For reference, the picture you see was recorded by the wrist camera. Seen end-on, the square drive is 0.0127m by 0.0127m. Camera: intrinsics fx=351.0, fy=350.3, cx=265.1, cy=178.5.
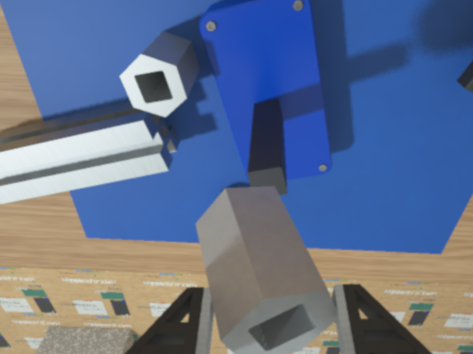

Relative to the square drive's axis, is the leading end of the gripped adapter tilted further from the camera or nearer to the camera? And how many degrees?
0 deg

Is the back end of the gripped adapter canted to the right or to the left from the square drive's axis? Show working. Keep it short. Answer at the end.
Leading end at [243, 219]
30 mm back along its center line: [275, 307]
If it were straight, that would be at [235, 310]
The difference has a component of 40.3 px to the right
At about 4.35 px/mm, that's 40.3 / 4.35 = 9.3 mm
Its back end leans asin(9.3 / 30) = 18° that way, so its leading end points to the left
Final answer: Right

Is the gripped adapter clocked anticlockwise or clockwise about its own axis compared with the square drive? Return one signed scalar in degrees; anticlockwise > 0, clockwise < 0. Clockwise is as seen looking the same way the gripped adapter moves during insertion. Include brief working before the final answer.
Across its leading end, its midline runs from [206, 237] to [281, 201]
Matched to the square drive, that would run from [204, 234] to [282, 204]
So it's rolled about 7° anticlockwise
Final answer: 7

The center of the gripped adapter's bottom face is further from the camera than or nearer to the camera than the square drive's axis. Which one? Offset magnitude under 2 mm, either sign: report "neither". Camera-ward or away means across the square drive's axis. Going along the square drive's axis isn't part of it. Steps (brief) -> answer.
Leading end at [243, 219], square drive at [267, 183]
Gap along the axis ≈ 25.6 mm
Pushed straight on, it lands at [248, 169]
Its miss has a component of 13.4 px nearer to the camera
Scale that way ≈ 2.22 px/mm
Offset = 13.4 / 2.22 = 6.0 mm
Final answer: Nearer

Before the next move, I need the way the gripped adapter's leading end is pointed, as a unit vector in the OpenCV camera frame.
[-0.30, -0.59, 0.75]

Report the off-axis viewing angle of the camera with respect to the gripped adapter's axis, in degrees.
46 deg
